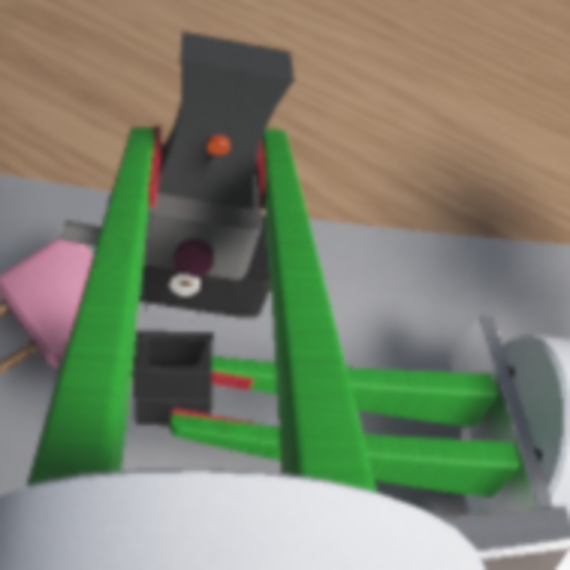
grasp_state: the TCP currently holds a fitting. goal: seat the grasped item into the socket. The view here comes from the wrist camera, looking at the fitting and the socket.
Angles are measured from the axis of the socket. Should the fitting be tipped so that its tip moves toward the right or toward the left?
Its tip should move toward the right.
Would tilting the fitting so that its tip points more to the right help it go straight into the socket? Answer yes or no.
yes
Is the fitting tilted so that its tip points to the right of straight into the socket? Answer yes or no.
no
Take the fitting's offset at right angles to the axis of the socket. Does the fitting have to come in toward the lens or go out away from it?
out
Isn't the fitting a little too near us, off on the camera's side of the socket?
Yes
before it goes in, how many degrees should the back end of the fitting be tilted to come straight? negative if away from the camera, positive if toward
-1.8°
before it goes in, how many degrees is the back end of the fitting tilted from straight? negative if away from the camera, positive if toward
+1.8°
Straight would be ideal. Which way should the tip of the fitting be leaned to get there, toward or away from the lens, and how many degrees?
Toward the lens, 1.8°
